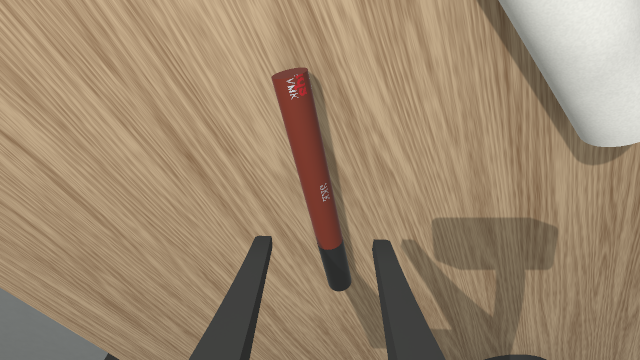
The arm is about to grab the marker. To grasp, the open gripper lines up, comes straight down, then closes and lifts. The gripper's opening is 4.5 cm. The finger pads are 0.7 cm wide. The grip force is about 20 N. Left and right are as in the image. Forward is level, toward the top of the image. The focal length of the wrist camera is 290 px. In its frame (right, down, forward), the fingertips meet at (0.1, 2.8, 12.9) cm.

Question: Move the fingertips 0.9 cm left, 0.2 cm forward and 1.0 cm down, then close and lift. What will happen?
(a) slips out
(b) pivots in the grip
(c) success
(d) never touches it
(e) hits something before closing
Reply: d

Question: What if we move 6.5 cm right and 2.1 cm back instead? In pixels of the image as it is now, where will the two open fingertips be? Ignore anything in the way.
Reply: (409, 274) and (503, 277)

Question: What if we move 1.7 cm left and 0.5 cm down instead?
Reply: (237, 232) and (334, 235)

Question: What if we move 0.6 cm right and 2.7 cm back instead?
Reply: (289, 279) and (379, 282)

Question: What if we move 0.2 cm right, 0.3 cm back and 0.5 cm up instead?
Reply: (274, 253) and (377, 256)

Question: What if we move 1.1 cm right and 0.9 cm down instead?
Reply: (298, 226) and (393, 229)

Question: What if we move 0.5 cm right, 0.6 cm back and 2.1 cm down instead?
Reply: (290, 219) and (377, 221)

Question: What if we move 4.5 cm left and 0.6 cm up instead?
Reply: (167, 248) and (271, 251)
